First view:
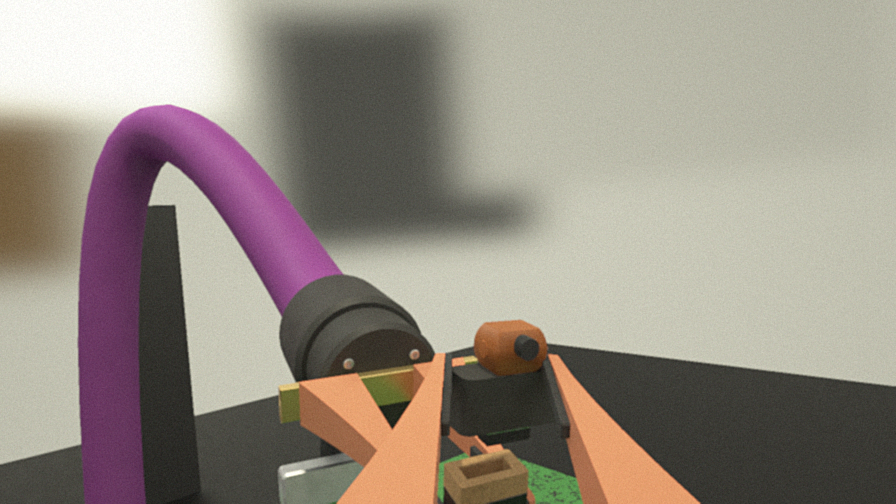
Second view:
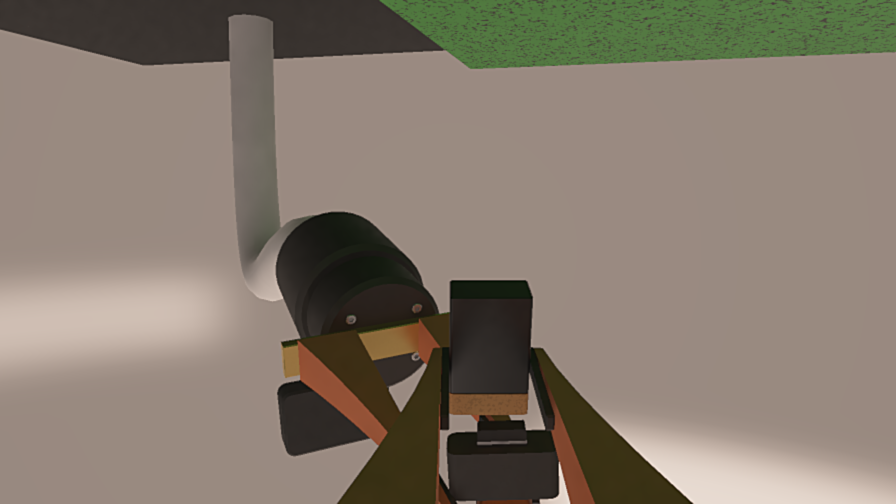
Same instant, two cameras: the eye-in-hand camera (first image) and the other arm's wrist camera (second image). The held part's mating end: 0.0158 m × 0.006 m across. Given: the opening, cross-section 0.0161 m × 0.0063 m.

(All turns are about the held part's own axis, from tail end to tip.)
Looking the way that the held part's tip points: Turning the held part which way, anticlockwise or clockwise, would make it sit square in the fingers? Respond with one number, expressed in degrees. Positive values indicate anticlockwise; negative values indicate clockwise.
-27

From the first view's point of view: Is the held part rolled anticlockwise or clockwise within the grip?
anticlockwise

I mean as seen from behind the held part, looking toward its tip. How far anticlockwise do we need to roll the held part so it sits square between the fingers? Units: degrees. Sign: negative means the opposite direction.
-27
